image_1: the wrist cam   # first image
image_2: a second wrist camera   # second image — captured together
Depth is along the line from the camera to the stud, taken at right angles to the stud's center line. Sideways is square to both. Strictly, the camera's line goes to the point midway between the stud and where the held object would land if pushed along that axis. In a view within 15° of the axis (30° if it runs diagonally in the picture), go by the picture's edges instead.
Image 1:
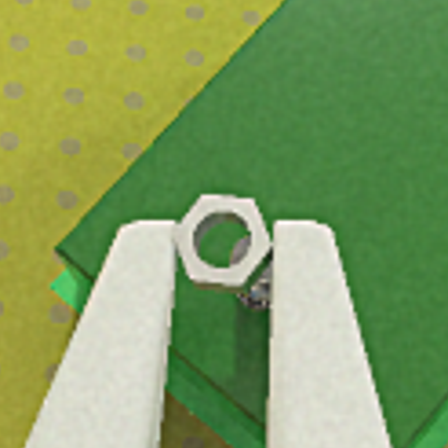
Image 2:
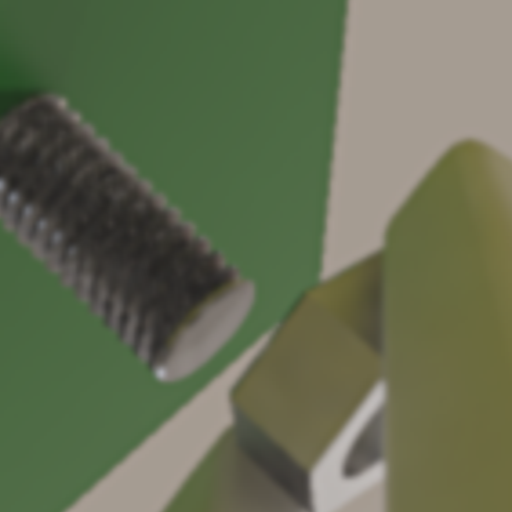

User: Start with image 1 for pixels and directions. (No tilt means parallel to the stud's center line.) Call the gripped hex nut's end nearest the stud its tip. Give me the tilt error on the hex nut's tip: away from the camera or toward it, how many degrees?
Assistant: Away from the camera, 2°
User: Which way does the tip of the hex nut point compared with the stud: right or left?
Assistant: Right
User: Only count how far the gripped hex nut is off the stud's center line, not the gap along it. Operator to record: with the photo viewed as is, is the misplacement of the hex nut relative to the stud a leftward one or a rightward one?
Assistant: Leftward
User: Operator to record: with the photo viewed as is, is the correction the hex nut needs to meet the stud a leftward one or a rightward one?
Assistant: Rightward
